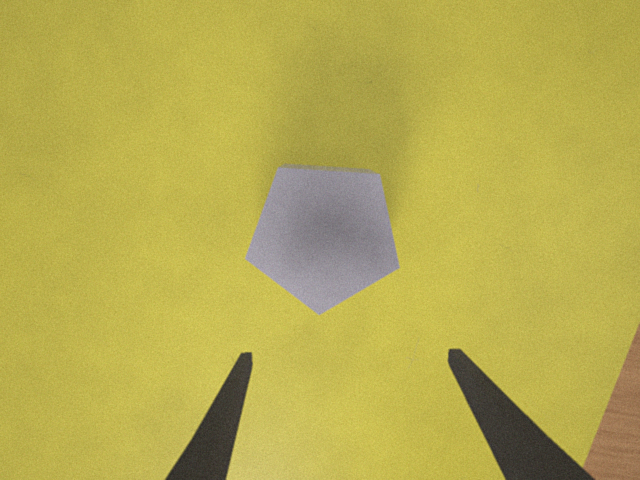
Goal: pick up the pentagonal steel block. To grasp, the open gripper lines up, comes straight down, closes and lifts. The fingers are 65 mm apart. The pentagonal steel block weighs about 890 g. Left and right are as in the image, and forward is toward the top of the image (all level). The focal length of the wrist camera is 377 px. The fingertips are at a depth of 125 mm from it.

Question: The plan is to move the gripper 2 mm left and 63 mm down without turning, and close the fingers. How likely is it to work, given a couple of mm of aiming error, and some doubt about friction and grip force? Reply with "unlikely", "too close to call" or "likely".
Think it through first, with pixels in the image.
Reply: Open fingertips: (269, 288) and (400, 286)
Their height above the table: 23 mm
Way in: clear.
The fingers overlap it by 12 mm from their tips.
They meet a corner or a slope.
That's too steep for friction to hold.
Answer: unlikely
